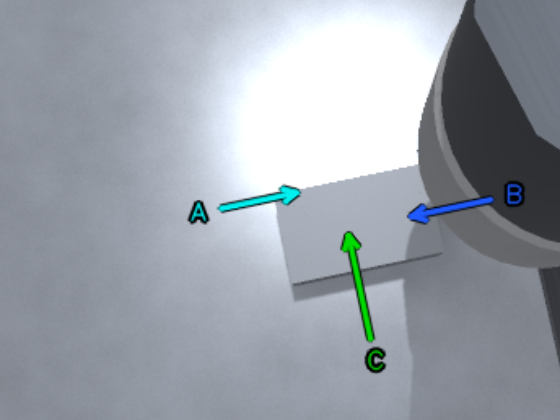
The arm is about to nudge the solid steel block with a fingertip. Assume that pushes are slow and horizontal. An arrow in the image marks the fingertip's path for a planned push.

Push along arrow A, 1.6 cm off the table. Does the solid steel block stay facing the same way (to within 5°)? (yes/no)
no
